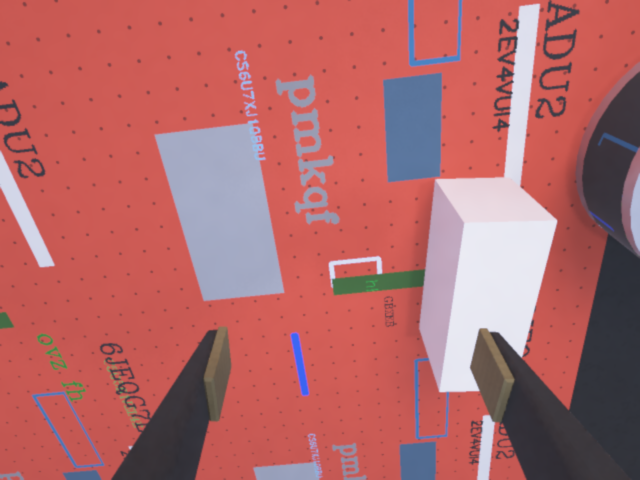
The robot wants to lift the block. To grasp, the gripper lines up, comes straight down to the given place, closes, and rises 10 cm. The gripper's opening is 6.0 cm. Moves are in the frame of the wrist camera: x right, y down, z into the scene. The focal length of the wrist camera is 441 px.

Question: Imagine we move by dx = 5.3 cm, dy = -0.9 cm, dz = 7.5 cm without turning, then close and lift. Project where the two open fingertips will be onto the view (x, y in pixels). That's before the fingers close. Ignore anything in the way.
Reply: (394, 280) and (538, 281)

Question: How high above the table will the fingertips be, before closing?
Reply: 1.4 cm

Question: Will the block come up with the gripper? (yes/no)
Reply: yes

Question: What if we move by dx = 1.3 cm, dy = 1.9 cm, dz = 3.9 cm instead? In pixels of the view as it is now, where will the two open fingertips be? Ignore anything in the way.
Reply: (293, 375) and (473, 376)

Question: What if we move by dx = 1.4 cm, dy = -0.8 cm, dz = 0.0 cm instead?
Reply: (286, 315) and (529, 317)

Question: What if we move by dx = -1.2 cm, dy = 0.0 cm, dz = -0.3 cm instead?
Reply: (175, 349) and (425, 350)

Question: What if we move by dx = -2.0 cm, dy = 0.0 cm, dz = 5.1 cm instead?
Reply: (202, 312) and (369, 313)

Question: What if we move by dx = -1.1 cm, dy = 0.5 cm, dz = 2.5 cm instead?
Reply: (211, 342) and (410, 343)

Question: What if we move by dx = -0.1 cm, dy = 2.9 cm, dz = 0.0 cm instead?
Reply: (226, 466) and (469, 466)

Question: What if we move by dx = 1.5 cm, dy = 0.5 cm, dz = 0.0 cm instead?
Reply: (292, 368) and (535, 369)
